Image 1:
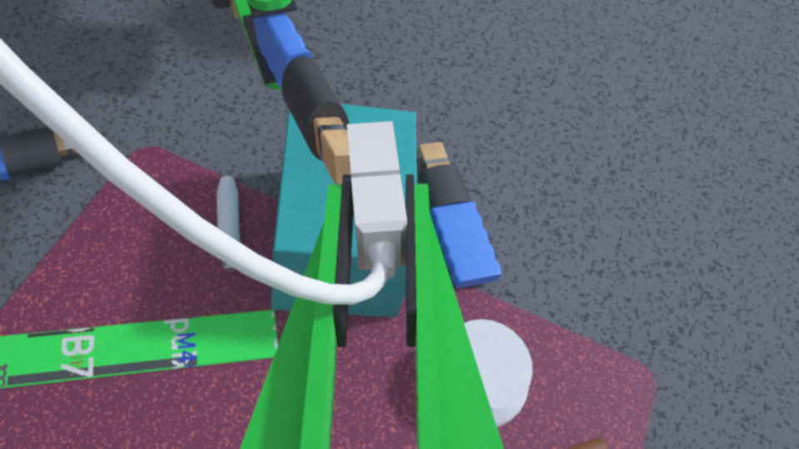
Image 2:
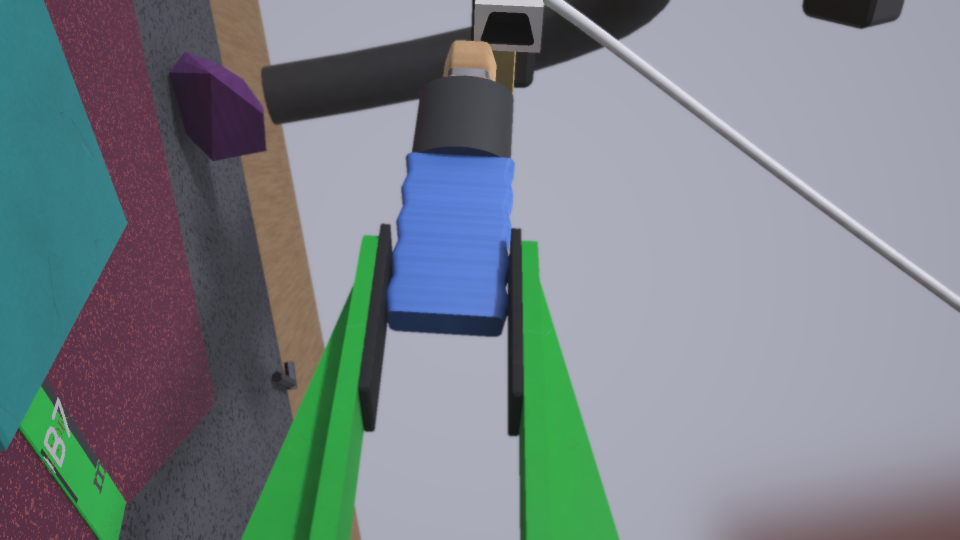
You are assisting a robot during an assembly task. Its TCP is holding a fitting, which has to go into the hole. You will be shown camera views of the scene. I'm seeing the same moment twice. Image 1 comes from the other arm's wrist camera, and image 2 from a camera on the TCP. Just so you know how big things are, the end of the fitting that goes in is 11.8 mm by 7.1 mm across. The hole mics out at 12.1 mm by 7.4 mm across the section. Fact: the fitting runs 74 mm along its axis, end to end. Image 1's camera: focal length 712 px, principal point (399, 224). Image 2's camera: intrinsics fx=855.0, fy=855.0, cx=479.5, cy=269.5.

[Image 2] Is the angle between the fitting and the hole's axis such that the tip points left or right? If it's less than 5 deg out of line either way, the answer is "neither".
neither
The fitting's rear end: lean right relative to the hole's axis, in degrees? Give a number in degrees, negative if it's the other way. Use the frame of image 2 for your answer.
0
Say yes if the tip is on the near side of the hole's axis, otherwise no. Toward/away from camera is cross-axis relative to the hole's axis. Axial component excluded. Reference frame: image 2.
No
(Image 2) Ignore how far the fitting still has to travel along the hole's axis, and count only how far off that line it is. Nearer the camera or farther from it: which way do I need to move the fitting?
Nearer the camera.
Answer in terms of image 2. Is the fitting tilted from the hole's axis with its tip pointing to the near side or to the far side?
Near side
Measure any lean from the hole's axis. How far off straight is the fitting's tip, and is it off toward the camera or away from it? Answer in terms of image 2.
18°, toward the camera
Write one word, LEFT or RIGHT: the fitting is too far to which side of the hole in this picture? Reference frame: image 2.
LEFT
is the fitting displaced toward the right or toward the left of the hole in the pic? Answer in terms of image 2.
toward the left
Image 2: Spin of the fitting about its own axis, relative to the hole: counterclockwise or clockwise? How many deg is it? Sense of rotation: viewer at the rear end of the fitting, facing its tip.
0 deg
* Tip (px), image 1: (348, 169)
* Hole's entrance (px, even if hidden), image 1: (370, 147)
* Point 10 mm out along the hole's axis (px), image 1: (367, 119)
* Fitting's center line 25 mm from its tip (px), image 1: (315, 109)
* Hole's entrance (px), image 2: (507, 28)
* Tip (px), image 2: (471, 53)
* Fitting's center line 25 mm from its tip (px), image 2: (463, 130)
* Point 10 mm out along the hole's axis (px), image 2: (507, 45)
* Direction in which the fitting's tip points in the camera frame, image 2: [0.06, -0.80, 0.60]
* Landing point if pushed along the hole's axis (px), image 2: (471, 51)
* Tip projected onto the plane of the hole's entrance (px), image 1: (348, 172)
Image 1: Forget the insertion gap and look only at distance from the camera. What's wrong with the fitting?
Too far from the camera.
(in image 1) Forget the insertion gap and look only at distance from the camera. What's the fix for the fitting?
Move it toward the camera.
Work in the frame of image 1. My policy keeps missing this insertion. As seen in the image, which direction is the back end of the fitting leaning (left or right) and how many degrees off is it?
Left, 18 degrees
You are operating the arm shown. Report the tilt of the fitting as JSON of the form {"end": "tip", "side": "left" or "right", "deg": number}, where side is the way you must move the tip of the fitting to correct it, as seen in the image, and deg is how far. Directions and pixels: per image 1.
{"end": "tip", "side": "left", "deg": 18}
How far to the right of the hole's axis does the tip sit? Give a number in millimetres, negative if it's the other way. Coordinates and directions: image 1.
-5.9
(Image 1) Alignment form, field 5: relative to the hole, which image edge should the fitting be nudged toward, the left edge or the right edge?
Right edge
